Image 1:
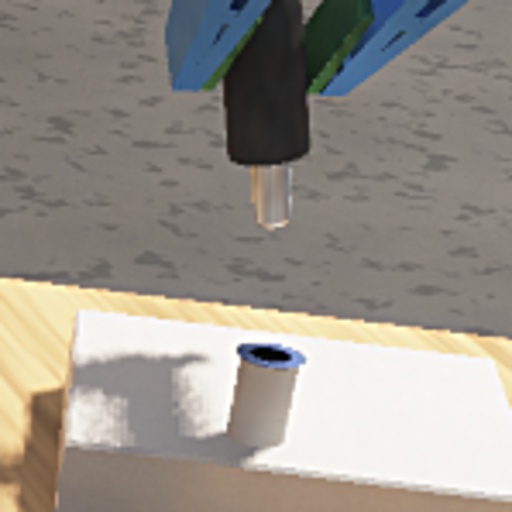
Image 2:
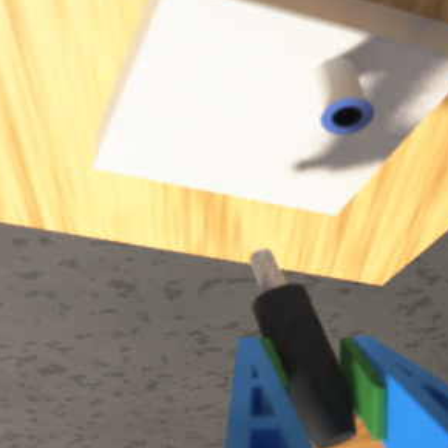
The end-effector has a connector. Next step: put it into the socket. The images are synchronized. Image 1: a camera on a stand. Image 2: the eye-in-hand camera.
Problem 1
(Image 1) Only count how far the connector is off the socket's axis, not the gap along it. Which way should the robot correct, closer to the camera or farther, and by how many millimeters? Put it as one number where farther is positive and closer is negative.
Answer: -38.6 mm
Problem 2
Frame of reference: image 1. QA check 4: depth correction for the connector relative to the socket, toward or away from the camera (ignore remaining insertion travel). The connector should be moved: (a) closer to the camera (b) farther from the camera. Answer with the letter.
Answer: a
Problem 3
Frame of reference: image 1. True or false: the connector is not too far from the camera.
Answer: False
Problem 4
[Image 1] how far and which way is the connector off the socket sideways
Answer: 3.1 mm left
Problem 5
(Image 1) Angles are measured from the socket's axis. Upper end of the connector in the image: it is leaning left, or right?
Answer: left
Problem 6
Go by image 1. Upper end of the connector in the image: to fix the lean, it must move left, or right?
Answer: right
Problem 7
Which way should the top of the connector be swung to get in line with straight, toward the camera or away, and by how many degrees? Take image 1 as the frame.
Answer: Away from the camera, 5.1°
